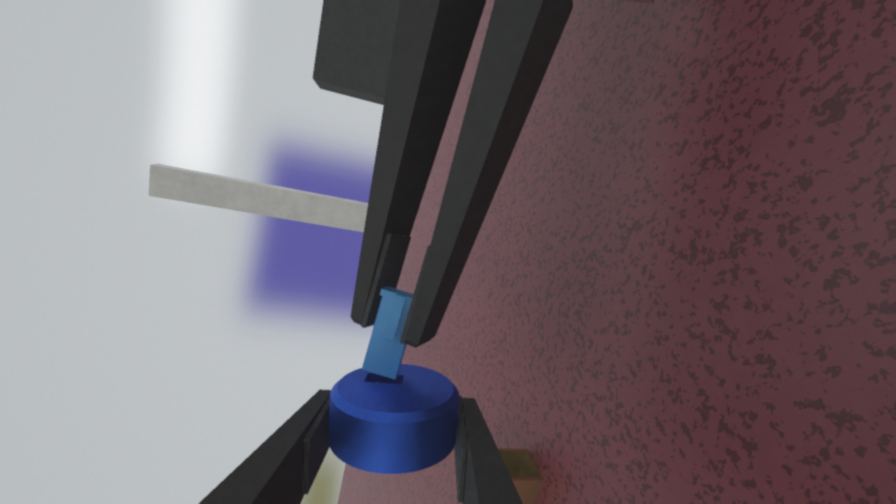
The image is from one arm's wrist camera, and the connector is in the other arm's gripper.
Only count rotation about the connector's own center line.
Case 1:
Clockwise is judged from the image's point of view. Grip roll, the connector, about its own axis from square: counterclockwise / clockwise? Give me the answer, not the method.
counterclockwise
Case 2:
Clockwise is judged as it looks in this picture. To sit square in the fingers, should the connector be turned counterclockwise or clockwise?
clockwise
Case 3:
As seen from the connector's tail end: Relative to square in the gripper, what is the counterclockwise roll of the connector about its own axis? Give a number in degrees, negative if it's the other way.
16
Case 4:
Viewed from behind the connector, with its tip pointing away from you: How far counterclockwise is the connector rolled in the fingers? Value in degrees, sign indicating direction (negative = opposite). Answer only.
16
